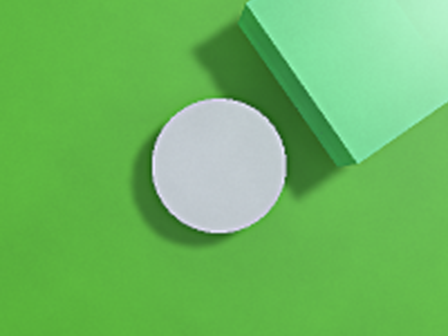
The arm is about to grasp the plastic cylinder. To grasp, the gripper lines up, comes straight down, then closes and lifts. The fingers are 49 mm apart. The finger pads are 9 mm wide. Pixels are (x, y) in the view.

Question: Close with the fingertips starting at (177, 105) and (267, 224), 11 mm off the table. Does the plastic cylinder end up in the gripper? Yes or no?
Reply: Yes
